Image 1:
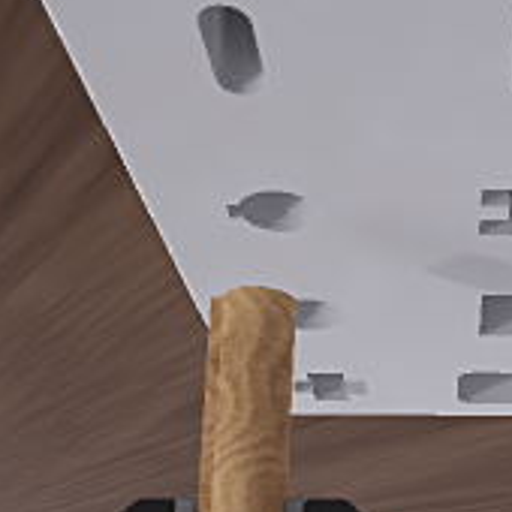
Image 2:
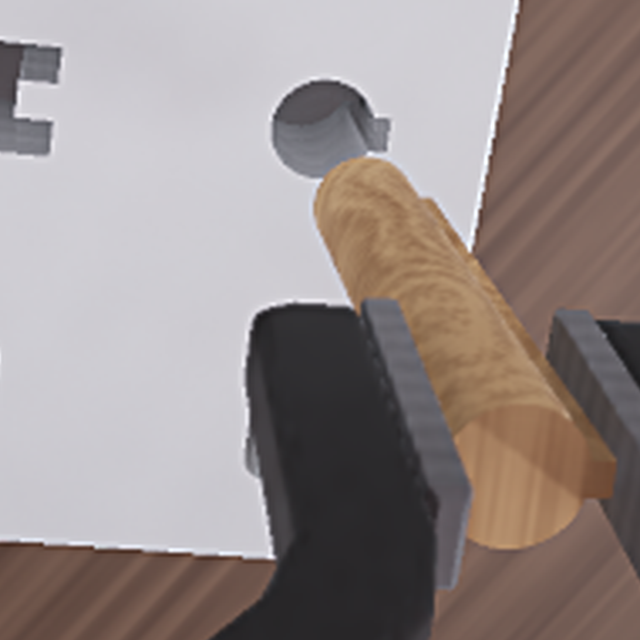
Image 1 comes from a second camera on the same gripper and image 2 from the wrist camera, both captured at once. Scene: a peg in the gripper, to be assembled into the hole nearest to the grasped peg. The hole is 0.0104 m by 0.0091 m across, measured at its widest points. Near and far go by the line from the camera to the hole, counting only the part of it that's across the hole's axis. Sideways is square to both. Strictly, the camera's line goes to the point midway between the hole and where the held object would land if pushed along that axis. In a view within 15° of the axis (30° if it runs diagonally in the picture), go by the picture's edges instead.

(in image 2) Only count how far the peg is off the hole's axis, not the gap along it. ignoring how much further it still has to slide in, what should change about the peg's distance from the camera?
make it closer
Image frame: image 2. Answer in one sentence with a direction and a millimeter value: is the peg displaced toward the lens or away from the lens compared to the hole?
It is displaced 1.8 mm away from the lens.
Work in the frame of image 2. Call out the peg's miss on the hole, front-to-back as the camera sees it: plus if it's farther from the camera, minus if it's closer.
+1.8 mm
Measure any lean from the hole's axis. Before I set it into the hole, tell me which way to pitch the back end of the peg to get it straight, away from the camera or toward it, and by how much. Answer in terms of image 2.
Away from the camera by 2°
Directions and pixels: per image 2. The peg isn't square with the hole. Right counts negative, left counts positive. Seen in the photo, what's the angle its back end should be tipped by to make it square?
3°
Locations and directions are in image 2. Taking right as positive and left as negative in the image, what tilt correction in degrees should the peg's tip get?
3°
